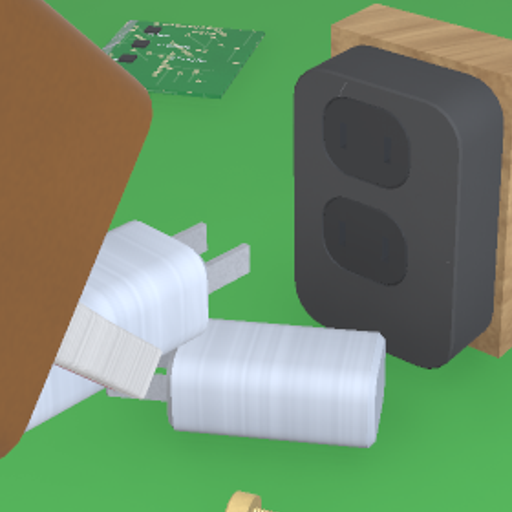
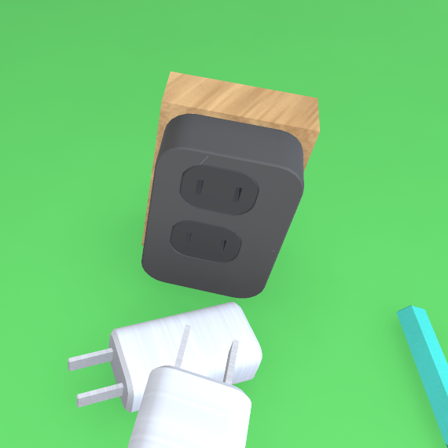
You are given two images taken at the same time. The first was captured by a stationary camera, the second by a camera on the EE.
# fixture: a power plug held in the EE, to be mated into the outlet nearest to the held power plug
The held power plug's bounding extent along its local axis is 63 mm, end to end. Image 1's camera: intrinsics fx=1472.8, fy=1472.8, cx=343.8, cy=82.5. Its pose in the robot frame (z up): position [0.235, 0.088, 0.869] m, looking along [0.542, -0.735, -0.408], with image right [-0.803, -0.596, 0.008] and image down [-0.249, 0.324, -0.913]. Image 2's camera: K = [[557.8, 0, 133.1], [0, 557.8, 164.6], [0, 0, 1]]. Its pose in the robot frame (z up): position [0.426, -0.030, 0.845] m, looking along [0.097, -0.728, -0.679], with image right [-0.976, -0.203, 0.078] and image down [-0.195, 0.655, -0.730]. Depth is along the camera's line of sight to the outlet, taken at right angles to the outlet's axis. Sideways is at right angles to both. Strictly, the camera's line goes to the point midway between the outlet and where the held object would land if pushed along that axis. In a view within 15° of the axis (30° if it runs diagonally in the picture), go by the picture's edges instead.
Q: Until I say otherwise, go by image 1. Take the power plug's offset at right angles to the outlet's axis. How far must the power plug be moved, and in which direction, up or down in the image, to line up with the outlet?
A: 3.5 mm up
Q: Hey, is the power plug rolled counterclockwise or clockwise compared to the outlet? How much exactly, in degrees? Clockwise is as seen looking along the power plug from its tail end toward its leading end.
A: 0°
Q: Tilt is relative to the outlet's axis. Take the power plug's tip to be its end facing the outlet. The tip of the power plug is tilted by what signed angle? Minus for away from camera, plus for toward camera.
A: +4°
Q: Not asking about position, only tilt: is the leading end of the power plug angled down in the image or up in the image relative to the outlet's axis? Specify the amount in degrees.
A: down, 4°
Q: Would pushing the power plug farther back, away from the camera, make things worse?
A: No
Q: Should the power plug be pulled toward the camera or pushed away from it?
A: pushed
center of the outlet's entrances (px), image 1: (365, 142)
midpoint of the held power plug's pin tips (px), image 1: (226, 246)
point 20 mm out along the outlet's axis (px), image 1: (313, 174)
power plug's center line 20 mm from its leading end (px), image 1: (153, 283)
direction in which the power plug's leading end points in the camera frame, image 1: [0.67, -0.29, 0.69]
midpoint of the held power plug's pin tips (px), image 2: (210, 338)
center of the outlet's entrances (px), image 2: (218, 190)
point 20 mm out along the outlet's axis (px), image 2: (211, 236)
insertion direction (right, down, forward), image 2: [0.20, -0.65, 0.73]
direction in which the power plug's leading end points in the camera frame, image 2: [0.29, -0.63, 0.72]
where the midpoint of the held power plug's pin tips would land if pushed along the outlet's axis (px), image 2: (226, 196)
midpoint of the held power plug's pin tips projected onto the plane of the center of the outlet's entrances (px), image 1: (376, 153)
